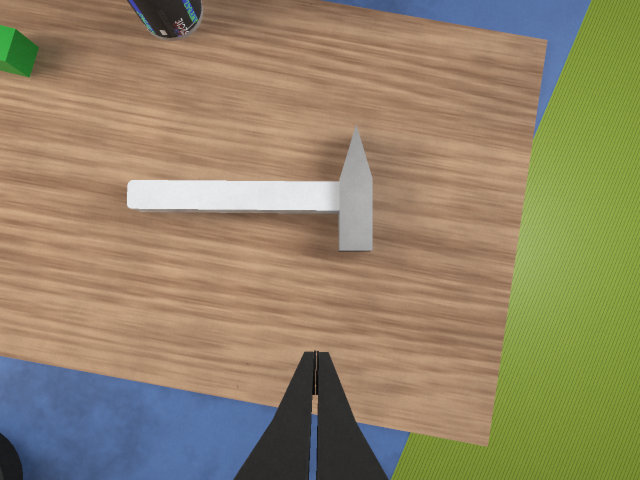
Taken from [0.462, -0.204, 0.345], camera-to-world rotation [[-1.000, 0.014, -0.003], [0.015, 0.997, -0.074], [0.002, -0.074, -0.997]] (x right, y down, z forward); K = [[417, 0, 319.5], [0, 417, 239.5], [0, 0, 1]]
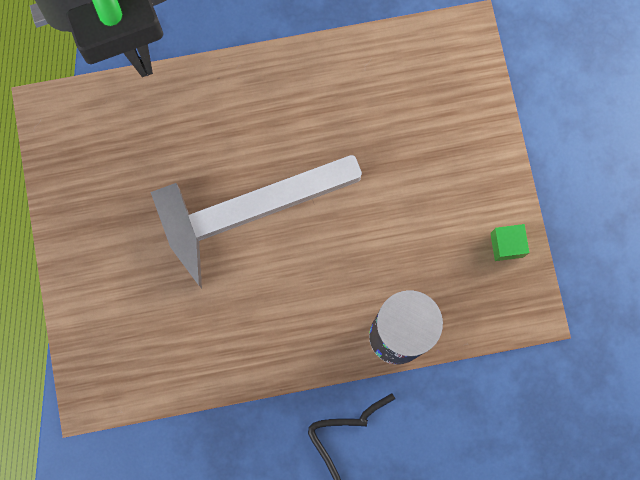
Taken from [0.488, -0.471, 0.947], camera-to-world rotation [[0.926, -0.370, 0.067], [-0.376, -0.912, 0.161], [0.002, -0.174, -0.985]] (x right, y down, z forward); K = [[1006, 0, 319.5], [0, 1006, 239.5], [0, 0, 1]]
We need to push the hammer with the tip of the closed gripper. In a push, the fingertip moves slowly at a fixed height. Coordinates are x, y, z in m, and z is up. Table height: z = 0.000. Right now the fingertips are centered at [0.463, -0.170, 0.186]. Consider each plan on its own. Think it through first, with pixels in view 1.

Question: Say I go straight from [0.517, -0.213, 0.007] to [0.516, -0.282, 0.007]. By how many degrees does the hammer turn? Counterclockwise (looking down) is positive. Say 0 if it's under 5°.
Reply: Center of mass: [342, 201]
Path: [250, 260] to [252, 176]
Looking along the push, its line passes 0.074 m left of the center of mass.
Pushing on the left turns it clockwise.
Answer: -22

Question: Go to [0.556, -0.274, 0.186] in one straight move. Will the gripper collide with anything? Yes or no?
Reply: Path of the gripper's tip: [316, 359] to [77, 93]
Height above the table: 0.186 m to 0.186 m
Nothing is in the way.
Answer: No
